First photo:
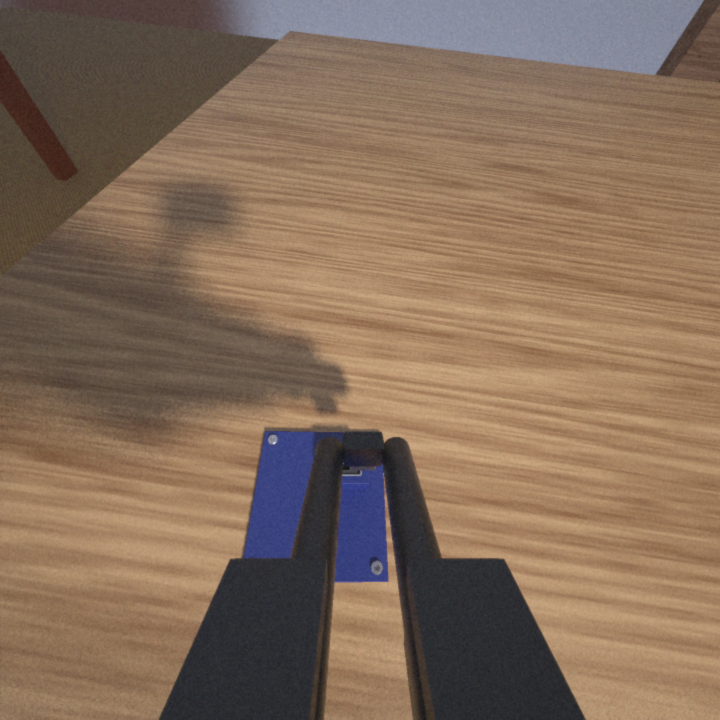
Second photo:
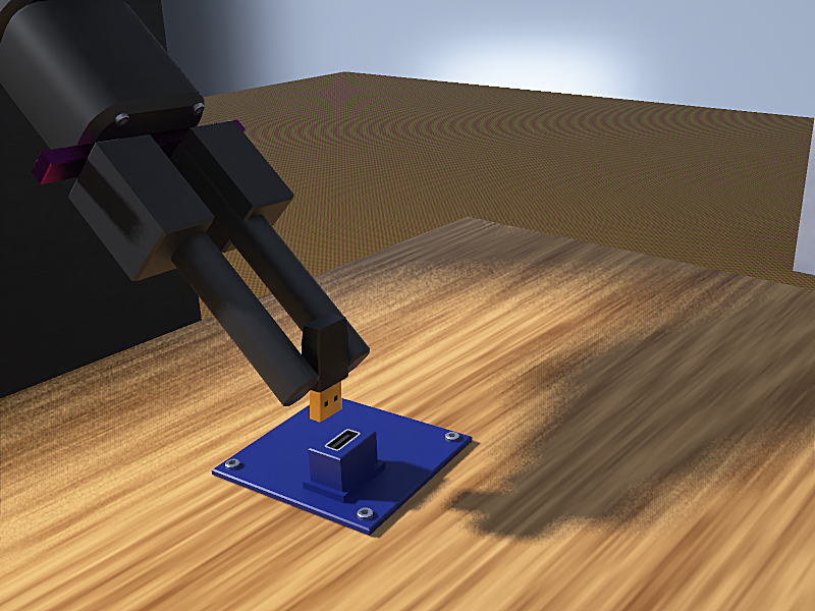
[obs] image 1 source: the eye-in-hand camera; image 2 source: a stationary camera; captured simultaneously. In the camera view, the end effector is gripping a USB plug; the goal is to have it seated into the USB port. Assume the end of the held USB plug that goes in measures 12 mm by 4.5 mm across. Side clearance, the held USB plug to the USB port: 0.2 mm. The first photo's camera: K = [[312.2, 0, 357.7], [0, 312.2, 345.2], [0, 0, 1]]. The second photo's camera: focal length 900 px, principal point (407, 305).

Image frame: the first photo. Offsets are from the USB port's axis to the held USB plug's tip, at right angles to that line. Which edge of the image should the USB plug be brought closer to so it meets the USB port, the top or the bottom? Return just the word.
top
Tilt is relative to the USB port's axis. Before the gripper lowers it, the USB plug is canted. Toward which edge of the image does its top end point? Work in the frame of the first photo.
Left
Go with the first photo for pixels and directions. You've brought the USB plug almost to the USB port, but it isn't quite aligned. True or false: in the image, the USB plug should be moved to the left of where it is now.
True
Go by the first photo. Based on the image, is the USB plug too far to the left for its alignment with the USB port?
No
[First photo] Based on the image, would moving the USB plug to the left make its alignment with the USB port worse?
No
